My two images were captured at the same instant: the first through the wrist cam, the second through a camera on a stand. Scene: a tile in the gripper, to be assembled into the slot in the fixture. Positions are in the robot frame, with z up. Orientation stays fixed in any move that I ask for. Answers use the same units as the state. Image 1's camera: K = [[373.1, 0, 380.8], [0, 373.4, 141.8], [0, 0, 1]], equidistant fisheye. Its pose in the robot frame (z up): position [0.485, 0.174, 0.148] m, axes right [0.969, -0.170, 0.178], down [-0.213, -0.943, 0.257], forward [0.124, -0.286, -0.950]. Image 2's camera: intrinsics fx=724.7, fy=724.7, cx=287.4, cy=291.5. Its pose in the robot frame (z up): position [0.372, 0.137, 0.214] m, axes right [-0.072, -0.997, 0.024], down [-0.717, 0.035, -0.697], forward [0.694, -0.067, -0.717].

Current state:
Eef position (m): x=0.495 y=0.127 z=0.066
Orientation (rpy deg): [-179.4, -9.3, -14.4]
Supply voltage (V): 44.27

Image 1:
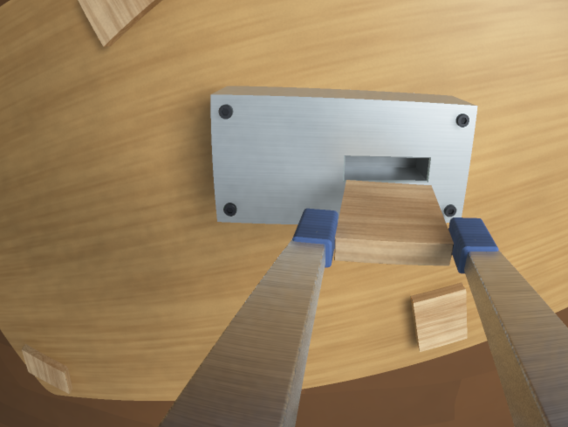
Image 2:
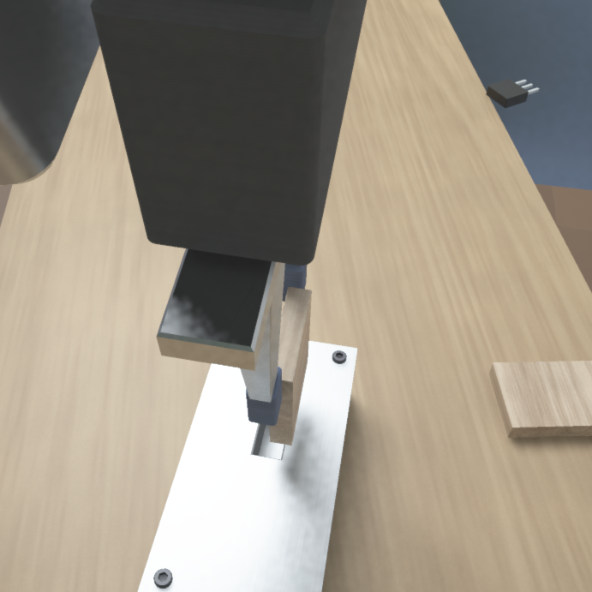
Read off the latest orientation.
[-179.4, -9.3, -14.4]
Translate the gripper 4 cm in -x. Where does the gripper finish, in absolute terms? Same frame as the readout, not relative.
x=0.455 y=0.127 z=0.066
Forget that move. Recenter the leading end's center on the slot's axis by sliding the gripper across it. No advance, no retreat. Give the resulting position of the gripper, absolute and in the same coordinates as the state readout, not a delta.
x=0.497 y=0.131 z=0.066
